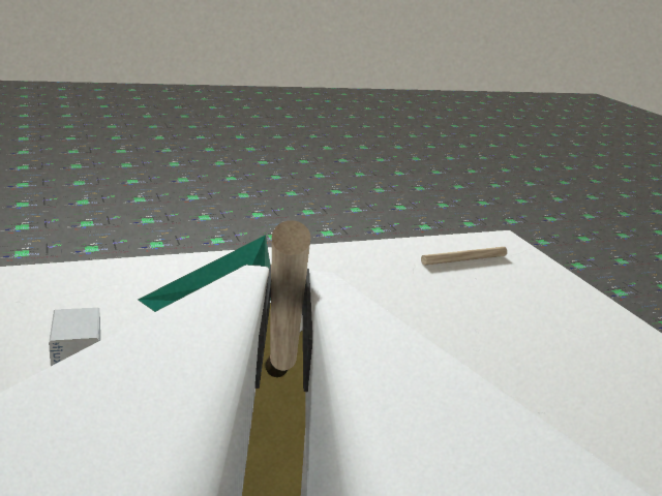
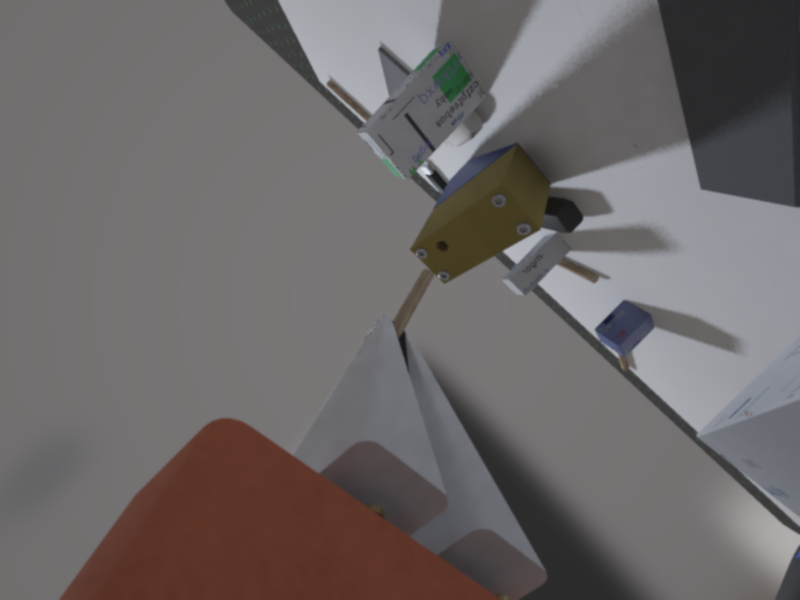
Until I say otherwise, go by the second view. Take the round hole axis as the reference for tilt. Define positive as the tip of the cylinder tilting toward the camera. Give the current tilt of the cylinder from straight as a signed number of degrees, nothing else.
8
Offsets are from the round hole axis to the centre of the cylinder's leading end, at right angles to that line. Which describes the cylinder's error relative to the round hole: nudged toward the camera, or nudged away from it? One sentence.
It's nudged toward the camera.
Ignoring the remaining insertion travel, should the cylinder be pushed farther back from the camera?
Yes.
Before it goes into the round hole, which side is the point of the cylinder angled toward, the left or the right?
It's angled toward the right.
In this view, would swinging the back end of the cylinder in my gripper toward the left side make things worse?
Yes
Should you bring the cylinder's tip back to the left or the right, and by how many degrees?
The left, 3°
